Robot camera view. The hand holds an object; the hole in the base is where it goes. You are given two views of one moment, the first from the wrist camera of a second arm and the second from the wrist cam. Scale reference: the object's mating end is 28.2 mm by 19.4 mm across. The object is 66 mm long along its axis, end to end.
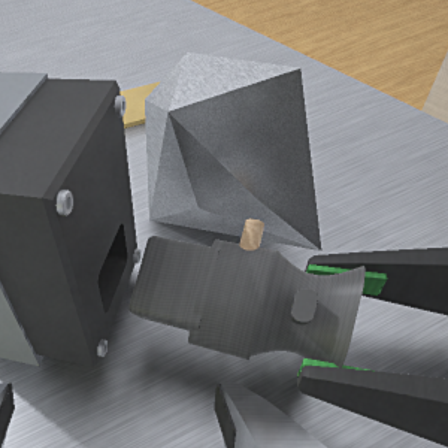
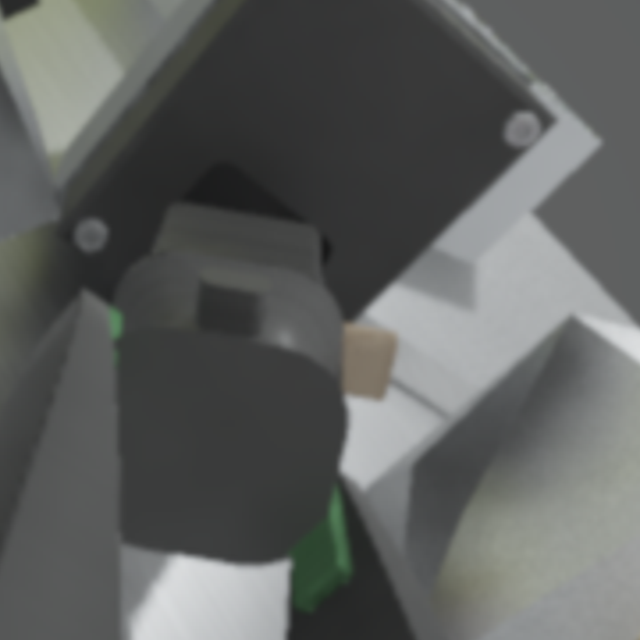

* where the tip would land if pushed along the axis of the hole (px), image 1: (111, 272)

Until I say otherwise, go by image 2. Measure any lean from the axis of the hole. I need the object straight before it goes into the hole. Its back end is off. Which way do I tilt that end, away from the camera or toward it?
Away from the camera.

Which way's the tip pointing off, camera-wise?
Away from the camera.

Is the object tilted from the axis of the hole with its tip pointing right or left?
right

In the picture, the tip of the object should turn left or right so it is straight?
left
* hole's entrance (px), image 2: (245, 241)

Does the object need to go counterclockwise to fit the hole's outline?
No

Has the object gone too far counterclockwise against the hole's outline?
Yes
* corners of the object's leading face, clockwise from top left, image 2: (172, 201), (318, 226), (299, 317), (158, 293)

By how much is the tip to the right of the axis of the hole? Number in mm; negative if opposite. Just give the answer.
-2

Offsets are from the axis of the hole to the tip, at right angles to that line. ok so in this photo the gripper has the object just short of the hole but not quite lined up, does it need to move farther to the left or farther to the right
farther to the right

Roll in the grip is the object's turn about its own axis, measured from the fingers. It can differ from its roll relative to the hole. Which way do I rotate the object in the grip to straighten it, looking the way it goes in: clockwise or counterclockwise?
clockwise
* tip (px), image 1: (144, 277)
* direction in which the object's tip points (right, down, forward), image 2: [0.08, -0.44, 0.89]
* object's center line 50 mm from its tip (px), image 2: (216, 392)
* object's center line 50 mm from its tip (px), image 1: (289, 311)
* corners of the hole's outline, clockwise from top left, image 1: (122, 219), (128, 259), (105, 317), (96, 278)
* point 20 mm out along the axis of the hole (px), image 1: (166, 275)
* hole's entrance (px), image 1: (114, 268)
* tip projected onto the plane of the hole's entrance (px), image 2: (235, 233)
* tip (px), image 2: (236, 260)
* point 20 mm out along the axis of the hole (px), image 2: (248, 288)

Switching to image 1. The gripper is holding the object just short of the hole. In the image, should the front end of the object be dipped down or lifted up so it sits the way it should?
down

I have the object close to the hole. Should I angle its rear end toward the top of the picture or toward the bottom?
Top
